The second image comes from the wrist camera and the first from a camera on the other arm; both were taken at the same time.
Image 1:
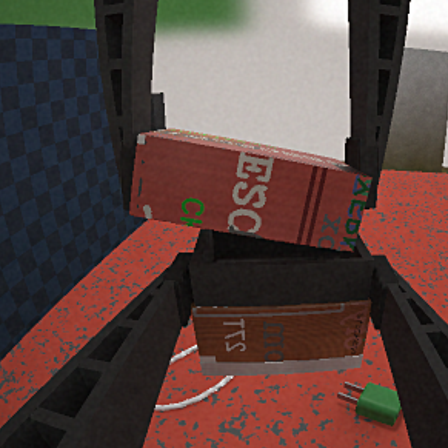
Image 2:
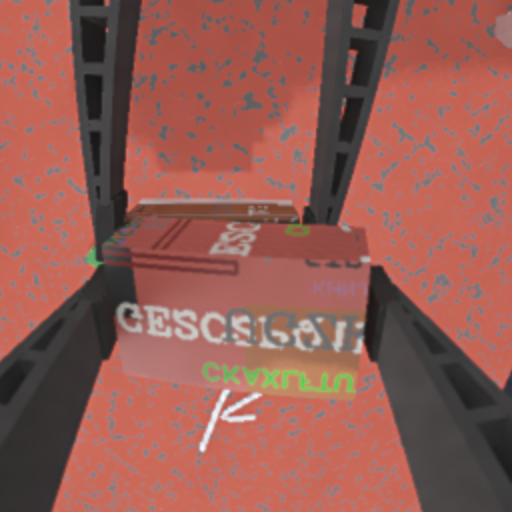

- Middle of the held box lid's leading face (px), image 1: (243, 214)
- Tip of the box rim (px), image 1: (279, 238)
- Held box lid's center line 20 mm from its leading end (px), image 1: (254, 153)
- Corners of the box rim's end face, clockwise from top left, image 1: (203, 219), (348, 216), (374, 260), (188, 265)
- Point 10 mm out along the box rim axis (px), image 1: (279, 211)
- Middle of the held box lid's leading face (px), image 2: (247, 287)
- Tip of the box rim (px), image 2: (207, 286)
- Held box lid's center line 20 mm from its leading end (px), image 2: (232, 325)
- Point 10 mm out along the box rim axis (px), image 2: (205, 299)
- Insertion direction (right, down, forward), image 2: [-0.02, -0.16, 0.99]
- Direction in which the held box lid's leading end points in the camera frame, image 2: [0.18, -0.28, 0.94]
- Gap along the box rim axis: 0.0109 m
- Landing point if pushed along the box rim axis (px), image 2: (247, 274)
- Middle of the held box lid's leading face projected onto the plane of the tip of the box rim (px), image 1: (244, 245)
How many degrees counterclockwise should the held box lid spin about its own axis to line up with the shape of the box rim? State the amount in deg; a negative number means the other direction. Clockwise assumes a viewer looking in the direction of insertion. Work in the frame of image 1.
-1
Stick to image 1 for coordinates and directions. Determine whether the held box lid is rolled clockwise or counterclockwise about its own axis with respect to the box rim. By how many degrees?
Counterclockwise, 1°
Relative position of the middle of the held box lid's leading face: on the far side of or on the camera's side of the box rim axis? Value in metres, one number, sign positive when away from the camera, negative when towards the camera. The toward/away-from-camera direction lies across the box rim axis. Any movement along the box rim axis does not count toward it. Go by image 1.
-0.0042
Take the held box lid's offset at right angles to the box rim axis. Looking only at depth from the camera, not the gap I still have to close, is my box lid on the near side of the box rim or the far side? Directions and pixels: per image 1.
It's on the near side.
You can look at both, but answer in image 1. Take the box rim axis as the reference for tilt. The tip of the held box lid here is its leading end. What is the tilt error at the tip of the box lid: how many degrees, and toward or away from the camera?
7° toward the camera
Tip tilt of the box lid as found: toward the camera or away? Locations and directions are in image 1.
As found, the tip is tilted 7° toward the camera.
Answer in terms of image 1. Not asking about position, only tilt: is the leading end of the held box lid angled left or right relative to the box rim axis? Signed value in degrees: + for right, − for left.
-11
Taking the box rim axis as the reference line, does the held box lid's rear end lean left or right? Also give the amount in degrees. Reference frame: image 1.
Right, 11°
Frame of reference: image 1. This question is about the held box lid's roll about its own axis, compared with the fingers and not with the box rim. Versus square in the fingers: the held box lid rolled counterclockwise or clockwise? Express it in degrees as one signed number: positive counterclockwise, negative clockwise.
1
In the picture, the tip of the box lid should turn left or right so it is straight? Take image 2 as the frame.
left
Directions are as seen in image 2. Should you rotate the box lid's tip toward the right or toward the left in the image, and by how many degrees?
Toward the left, 11°
